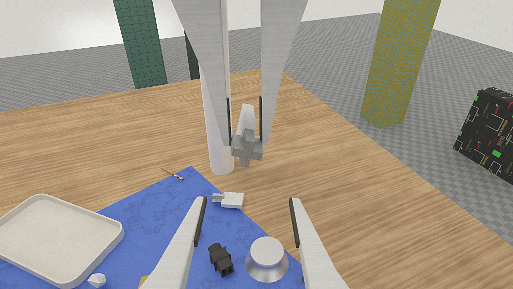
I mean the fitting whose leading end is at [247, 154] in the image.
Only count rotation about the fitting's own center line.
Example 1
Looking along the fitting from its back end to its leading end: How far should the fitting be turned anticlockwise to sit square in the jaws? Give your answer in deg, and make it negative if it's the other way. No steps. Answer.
-14
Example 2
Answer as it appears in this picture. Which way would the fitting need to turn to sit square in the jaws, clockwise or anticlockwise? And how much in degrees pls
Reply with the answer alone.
anticlockwise, 14 deg
